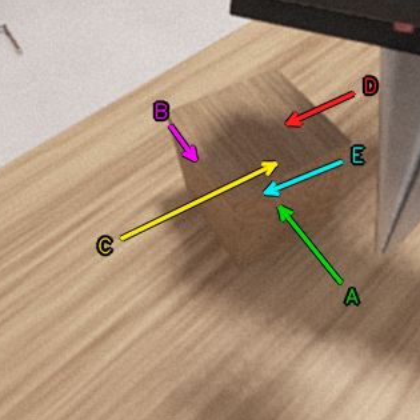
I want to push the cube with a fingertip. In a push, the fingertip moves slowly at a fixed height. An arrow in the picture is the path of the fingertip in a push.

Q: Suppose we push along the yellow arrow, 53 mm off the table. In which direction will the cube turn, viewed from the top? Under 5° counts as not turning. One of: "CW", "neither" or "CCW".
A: CCW
